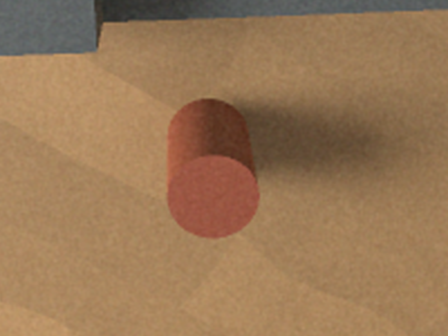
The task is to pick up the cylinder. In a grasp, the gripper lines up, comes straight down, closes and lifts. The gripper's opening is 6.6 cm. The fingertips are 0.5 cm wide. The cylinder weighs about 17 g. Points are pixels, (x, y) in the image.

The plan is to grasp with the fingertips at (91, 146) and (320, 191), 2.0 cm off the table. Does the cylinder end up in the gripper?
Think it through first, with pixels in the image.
Way in: clear.
The fingers overlap it by 2.1 cm from their tips.
Width at the pads: 2.3 cm
Once gripped, the pads press on it head-on.
Weight: about 17 g
Center of mass: (210, 164), 0.2 cm horizontally from the middle of where it's gripped
The pads can hold that.
Answer: Yes.
